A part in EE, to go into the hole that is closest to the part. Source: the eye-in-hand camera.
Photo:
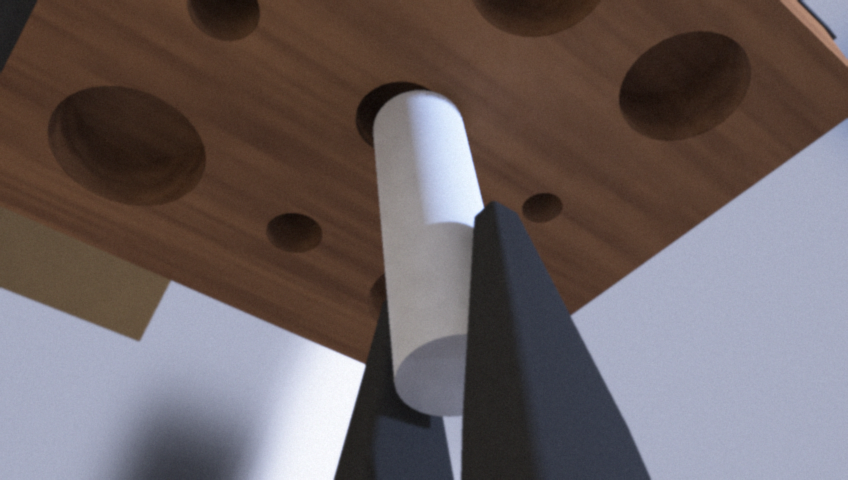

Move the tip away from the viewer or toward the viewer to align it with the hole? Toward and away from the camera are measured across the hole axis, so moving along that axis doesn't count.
Toward
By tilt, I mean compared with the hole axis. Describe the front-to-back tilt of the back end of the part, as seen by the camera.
Leaning toward the camera
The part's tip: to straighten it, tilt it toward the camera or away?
Toward, by 4°.
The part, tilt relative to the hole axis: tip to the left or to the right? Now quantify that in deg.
Left, 4°
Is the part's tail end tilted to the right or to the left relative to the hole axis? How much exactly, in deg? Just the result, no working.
Right, 4°
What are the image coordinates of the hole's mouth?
(401, 120)
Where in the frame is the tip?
(418, 129)
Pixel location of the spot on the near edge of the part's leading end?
(417, 90)
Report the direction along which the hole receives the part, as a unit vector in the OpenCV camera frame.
[-0.03, -0.70, 0.71]
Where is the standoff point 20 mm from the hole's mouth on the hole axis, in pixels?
(402, 176)
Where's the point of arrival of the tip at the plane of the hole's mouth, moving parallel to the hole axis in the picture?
(417, 123)
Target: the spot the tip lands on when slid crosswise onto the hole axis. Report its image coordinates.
(401, 126)
